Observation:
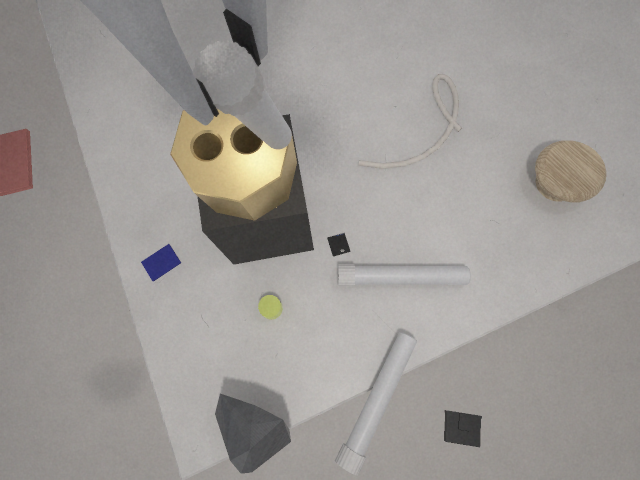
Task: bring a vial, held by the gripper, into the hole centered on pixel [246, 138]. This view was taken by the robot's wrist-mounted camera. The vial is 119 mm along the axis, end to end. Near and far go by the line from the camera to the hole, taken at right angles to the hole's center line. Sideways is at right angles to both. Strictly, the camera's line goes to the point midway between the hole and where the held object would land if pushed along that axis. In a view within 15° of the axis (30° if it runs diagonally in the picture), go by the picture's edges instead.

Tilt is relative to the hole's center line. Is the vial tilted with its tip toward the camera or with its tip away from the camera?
It's tilted 11° with its tip away from the camera.
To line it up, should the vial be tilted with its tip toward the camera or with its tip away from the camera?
Tilt it 11° with its tip toward the camera.
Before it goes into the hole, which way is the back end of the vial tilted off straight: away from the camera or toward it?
The back end is tilted 11° toward the camera.
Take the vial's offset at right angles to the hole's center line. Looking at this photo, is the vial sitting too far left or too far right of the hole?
It's sitting too far right.
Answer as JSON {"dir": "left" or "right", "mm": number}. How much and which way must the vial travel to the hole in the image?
{"dir": "left", "mm": 19.1}
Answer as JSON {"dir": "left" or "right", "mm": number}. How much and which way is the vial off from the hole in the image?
{"dir": "right", "mm": 19.1}
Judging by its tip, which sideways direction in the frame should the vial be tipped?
Left
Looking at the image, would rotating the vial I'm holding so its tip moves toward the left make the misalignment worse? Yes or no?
No
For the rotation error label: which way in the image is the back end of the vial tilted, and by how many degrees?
Left, 7°
